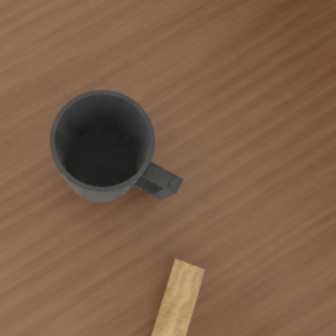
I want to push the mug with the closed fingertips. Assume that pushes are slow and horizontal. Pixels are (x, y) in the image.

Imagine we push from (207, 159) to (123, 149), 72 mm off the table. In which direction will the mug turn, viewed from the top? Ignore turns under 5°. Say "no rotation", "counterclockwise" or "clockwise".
no rotation
